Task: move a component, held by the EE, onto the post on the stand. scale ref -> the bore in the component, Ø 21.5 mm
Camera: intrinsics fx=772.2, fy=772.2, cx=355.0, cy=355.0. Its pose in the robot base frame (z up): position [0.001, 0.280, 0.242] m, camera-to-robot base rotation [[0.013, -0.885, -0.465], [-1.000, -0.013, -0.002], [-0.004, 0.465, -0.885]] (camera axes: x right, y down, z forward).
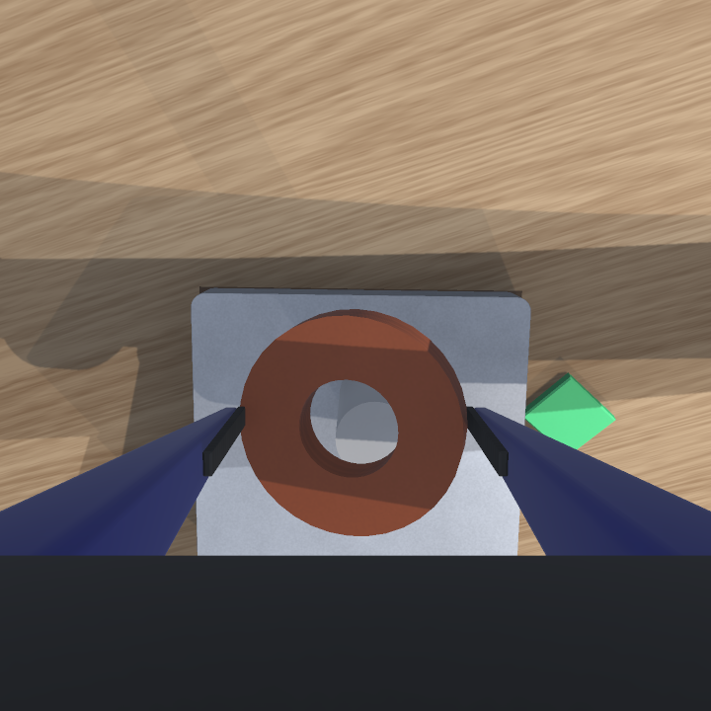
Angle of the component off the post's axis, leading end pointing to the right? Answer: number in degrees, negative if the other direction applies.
14

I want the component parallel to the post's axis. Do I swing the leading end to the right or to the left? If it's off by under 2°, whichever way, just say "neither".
Left

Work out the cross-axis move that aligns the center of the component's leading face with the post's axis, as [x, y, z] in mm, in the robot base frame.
[-12.0, -4.6, 3.7]

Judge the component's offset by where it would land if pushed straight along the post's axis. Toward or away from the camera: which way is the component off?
Toward the camera

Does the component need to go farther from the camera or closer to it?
Farther from the camera, by 12.8 mm.

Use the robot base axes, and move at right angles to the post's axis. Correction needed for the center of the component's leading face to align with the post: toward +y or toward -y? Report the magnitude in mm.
4.6 mm -y

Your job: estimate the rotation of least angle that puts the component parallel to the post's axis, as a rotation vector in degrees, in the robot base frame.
[13, 3, -4]

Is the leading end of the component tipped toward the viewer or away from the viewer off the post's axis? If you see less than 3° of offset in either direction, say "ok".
ok

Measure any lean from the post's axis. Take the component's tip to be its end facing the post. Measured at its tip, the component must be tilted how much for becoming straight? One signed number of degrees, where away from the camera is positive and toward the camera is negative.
+2°

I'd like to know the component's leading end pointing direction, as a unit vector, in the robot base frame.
[-0.24, -0.23, -0.94]

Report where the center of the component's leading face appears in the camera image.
x=357, y=417

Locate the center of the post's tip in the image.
x=374, y=439

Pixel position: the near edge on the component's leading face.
x=350, y=308

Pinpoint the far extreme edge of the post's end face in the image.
x=376, y=476

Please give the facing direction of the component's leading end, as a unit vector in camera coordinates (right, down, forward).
[0.23, -0.22, 0.95]

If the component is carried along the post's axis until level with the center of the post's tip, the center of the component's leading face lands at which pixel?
x=356, y=391
